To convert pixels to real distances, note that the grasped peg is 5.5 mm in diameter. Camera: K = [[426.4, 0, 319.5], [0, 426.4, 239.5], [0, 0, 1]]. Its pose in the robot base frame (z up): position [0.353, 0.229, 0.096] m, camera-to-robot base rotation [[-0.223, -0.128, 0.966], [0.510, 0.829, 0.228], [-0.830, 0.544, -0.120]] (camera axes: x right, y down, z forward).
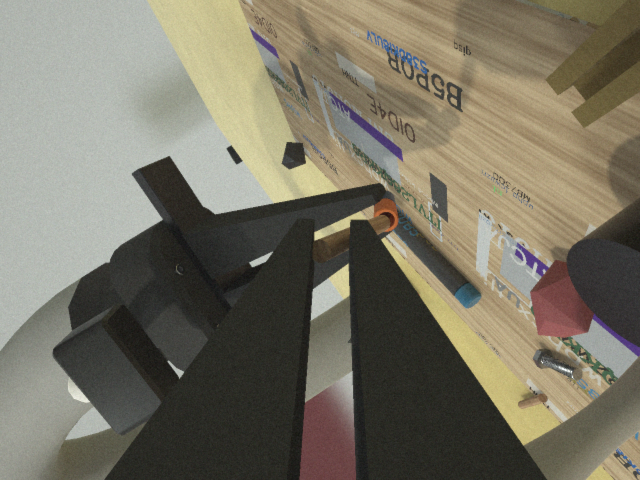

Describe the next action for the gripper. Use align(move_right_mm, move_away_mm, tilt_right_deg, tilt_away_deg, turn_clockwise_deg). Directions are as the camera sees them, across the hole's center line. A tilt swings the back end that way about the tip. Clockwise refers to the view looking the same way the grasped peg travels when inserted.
align(1.3, 2.6, 17, 10, 0)
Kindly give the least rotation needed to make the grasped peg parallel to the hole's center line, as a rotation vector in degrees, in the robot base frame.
[-6, -11, -15]
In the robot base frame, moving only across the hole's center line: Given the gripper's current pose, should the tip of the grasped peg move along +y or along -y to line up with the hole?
+y
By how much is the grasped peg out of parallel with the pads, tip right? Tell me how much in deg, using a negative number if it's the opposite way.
23
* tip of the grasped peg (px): (382,223)
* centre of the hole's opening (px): (386,220)
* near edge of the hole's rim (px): (385,211)
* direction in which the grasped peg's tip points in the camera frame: [0.42, -0.17, 0.89]
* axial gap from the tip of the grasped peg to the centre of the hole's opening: 12 mm
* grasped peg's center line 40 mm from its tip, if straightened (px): (384,271)
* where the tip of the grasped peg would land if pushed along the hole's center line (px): (381,213)
